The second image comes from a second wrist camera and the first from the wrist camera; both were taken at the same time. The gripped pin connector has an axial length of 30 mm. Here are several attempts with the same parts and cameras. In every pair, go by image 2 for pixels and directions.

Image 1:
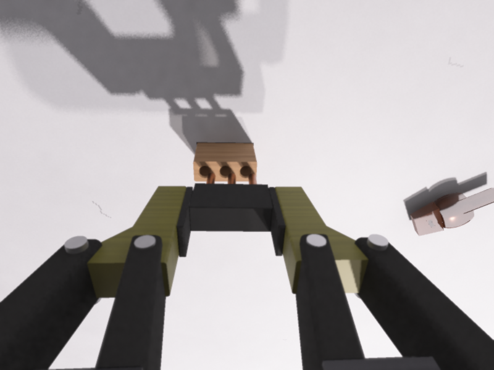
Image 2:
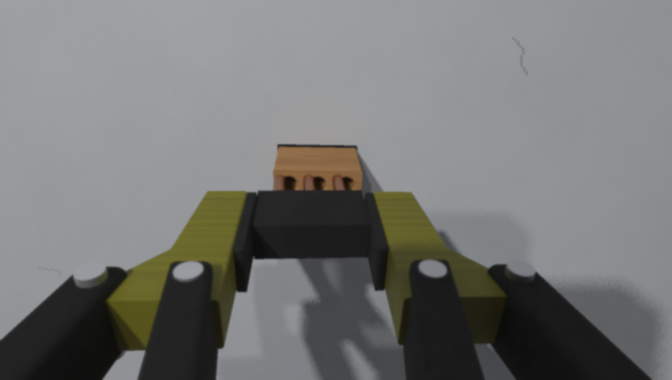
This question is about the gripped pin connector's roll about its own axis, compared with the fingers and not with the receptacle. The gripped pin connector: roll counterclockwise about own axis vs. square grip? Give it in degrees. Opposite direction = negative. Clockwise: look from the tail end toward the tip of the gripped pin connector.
0
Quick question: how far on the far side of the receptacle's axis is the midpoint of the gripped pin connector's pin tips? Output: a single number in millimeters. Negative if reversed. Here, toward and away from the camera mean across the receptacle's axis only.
-2
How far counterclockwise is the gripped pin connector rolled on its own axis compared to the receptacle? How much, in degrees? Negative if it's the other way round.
0
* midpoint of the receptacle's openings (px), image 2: (317, 185)
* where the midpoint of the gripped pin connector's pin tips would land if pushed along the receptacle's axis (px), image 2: (308, 178)

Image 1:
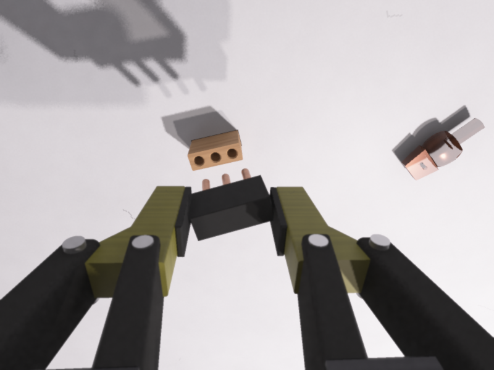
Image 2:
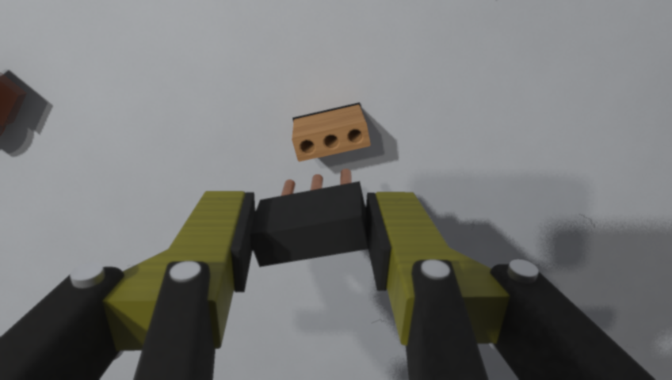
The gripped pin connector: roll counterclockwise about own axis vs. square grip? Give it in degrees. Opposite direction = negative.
15
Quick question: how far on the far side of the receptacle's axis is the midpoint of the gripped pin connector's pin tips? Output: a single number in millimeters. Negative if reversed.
1
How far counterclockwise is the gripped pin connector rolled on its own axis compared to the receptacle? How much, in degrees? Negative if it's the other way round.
0
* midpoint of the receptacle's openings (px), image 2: (331, 142)
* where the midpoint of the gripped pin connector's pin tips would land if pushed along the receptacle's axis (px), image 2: (316, 146)

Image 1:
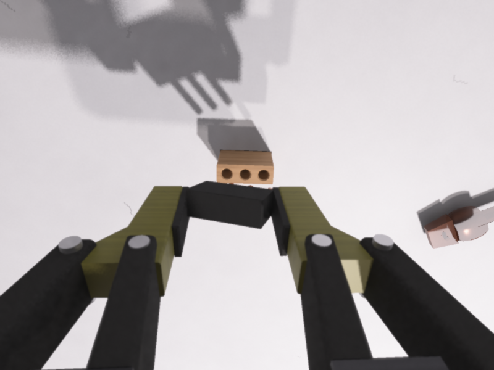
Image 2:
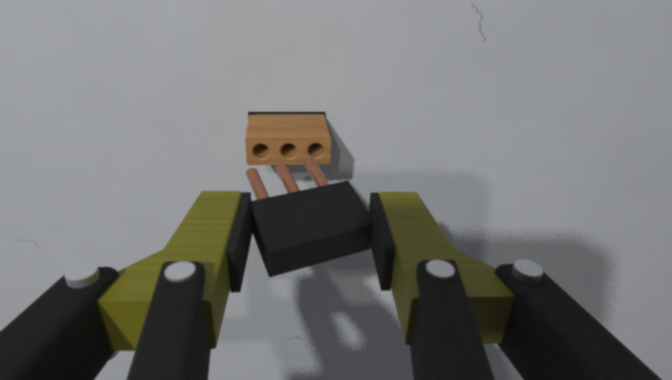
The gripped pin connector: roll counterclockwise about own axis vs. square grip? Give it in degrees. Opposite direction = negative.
-3
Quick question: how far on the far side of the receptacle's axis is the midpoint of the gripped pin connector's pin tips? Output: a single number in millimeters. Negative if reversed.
-1
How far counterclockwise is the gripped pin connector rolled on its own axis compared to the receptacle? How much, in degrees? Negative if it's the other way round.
0
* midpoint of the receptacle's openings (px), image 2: (288, 151)
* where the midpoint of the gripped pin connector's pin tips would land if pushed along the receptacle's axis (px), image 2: (280, 148)

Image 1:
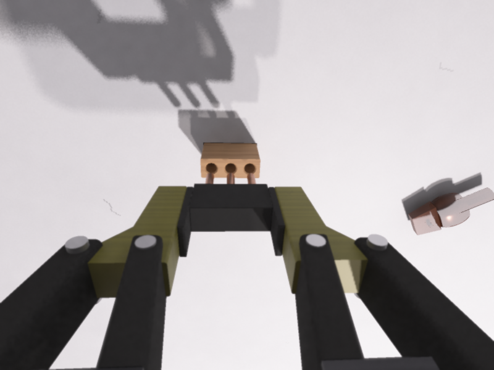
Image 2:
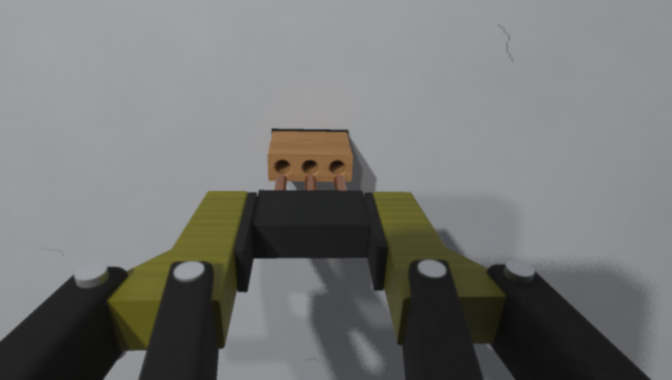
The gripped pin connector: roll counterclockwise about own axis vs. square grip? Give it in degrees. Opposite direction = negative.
0
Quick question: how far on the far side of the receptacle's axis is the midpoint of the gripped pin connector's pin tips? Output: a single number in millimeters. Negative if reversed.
0
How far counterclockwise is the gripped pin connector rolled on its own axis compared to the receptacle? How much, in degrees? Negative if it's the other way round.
0
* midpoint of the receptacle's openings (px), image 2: (310, 168)
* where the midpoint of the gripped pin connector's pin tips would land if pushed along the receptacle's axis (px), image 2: (310, 168)
